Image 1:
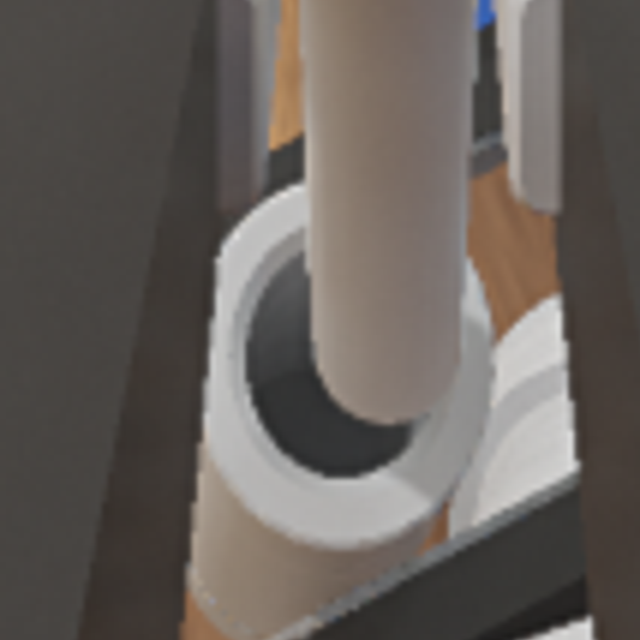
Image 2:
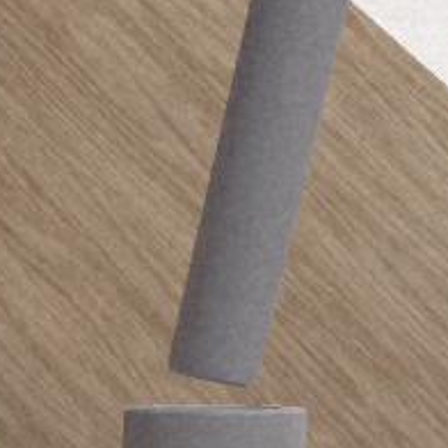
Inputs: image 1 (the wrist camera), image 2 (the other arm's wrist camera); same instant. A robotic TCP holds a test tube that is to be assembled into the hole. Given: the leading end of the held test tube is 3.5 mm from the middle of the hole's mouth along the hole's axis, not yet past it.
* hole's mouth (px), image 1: (344, 351)
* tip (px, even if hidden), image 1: (387, 340)
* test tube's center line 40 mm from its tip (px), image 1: (387, 48)
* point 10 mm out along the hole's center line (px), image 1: (355, 318)
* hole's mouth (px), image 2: (213, 407)
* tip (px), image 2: (209, 379)
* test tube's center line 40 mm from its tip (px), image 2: (290, 36)
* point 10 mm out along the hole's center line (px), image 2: (216, 326)
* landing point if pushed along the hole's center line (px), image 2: (208, 408)
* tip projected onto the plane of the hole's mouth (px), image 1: (383, 352)

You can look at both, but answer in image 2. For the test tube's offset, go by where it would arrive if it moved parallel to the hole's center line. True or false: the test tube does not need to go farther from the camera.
False

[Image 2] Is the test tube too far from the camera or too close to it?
Too close to the camera, by 2.9 mm.

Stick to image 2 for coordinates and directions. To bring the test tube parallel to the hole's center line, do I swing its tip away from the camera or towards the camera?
away

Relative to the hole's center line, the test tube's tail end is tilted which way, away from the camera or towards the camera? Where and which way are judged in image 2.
away

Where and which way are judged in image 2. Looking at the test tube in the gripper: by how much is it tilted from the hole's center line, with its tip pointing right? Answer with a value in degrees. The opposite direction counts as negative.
-11

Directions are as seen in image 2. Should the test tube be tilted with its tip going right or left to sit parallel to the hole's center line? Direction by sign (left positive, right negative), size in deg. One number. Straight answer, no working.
-11

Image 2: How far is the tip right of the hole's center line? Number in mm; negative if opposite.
-0.5

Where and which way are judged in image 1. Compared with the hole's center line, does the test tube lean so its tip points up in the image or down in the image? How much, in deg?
down, 10°

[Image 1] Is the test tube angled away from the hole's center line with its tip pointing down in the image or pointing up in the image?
down
